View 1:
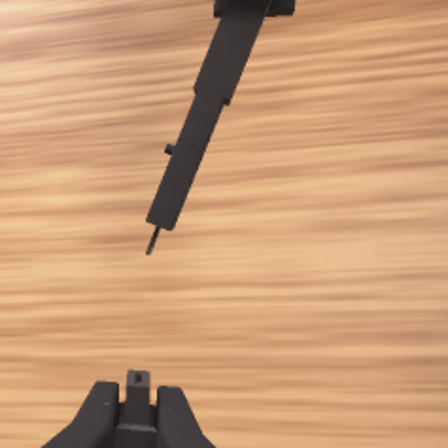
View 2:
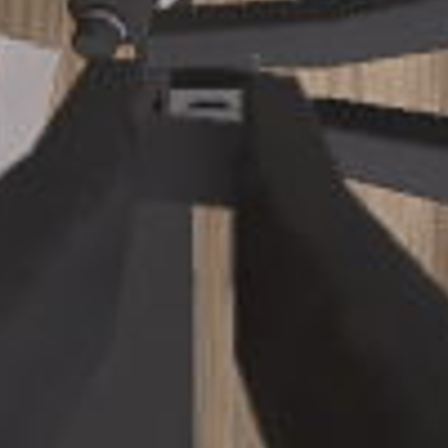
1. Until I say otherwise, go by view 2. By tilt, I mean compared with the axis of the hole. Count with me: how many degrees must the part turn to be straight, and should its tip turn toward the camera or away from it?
19.0 degrees, toward the camera.
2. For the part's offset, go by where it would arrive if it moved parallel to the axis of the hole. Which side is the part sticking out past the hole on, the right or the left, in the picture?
left
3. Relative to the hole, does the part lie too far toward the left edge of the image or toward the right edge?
It lies too far toward the left edge.
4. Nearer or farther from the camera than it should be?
nearer
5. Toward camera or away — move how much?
0.6 mm away from the camera.
